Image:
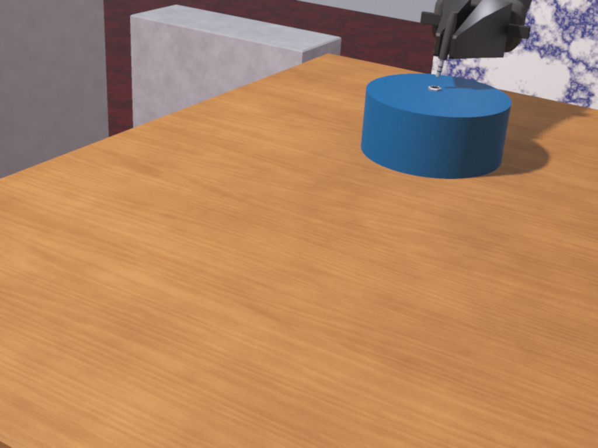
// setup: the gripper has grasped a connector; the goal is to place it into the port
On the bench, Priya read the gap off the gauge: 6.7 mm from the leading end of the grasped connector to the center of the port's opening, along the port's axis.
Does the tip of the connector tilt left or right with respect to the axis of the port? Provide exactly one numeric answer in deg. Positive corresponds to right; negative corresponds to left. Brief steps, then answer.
Tip at (437, 77)
30 mm back along its center line: (447, 37)
If it were straight, that would be at (443, 36)
The difference has a component of 4.9 px right
At about 1.41 px/mm, that's 4.9 / 1.41 = 3.5 mm
Its top leans asin(3.5 / 30) = 7° that way, so its tip points left
So: -7

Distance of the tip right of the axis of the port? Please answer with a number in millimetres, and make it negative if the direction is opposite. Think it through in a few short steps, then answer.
Tip at (437, 77), port at (434, 87)
Gap along the axis ≈ 6.7 mm
Pushed straight in, it lands at (436, 85)
Its miss has a component of 1.7 px right
Scale that way ≈ 1.38 px/mm
Offset = 1.7 / 1.38 = 1.2 mm
So: 1.2
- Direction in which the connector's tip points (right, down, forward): [-0.17, 0.87, 0.46]
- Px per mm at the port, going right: 1.4
